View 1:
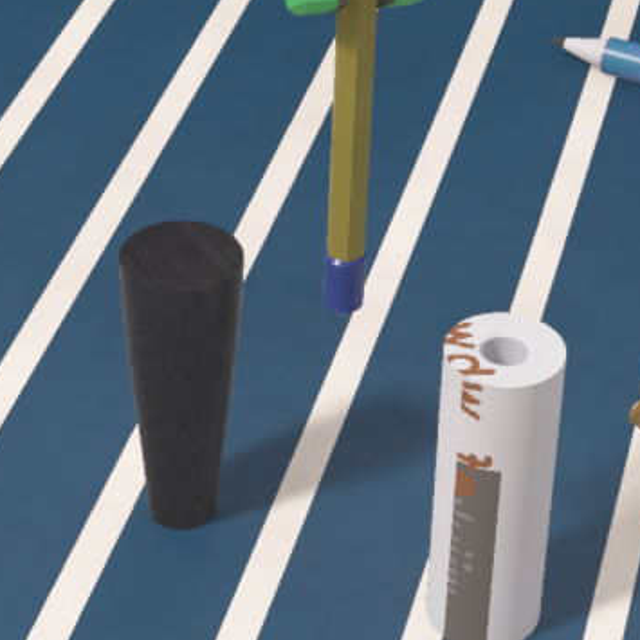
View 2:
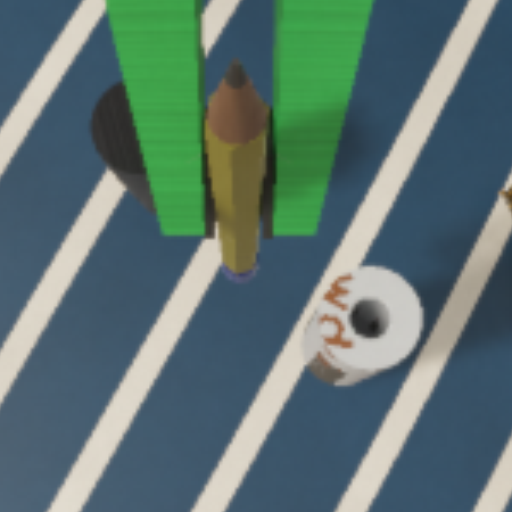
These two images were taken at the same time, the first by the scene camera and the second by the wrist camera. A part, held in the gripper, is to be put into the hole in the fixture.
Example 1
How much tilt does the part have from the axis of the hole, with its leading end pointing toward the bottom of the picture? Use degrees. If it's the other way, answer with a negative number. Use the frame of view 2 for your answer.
-1.4
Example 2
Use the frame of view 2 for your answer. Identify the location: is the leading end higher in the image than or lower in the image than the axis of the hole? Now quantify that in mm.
10.3 mm higher
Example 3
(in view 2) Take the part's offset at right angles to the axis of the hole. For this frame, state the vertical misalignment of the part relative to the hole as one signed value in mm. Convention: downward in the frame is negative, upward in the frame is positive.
+10.3 mm
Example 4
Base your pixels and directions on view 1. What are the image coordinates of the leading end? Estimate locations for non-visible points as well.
(343, 305)
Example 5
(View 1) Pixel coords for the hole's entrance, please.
(505, 349)
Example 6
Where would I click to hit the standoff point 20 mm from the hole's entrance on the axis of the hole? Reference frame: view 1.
(512, 262)
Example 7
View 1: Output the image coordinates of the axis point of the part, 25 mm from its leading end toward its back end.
(348, 195)
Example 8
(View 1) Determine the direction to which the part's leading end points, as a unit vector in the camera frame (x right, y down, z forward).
[-0.10, 0.81, 0.57]
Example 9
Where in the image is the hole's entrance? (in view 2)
(370, 317)
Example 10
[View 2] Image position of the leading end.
(240, 266)
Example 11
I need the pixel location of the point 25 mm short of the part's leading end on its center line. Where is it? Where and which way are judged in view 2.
(239, 247)
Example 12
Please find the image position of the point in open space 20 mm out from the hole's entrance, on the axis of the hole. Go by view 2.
(383, 306)
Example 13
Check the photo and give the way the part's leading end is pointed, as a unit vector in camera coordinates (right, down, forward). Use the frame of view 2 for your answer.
[0.00, 0.20, 0.98]
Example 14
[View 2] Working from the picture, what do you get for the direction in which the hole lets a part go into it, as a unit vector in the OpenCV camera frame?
[0.00, 0.23, 0.97]
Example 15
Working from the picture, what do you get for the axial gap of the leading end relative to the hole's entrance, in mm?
7.5
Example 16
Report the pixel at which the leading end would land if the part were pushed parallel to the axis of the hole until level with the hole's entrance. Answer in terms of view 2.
(240, 272)
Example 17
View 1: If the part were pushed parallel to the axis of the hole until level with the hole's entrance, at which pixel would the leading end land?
(341, 338)
